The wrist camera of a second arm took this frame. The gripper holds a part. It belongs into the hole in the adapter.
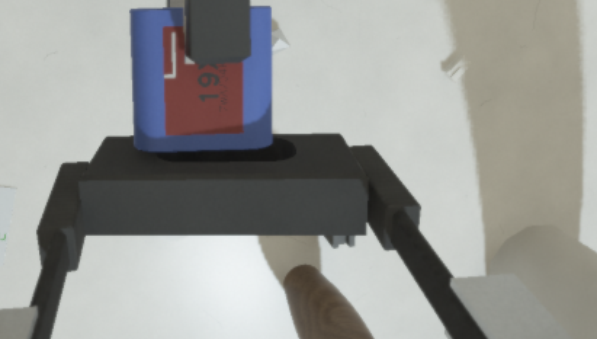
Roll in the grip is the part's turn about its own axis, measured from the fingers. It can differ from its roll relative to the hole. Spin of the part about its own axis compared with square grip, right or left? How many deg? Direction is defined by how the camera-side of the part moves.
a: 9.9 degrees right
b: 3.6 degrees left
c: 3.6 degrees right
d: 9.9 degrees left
d
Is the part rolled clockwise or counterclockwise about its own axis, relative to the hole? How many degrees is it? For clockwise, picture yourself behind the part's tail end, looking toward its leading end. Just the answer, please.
counterclockwise, 5.5 degrees
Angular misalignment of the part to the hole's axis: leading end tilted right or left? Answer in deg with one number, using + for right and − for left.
-0.5
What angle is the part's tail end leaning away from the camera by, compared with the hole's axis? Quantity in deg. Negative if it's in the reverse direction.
5.4
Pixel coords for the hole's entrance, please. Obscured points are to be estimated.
x=225, y=148
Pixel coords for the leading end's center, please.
x=203, y=142
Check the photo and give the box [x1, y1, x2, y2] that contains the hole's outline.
[155, 137, 295, 162]
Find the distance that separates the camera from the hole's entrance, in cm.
17.4 cm
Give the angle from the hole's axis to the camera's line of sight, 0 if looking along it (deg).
68.7 degrees
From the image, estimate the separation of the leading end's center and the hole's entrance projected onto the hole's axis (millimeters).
3 mm
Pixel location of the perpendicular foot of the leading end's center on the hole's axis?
x=225, y=141
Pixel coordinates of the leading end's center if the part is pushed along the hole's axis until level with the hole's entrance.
x=203, y=150
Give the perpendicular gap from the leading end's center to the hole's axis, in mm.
7 mm
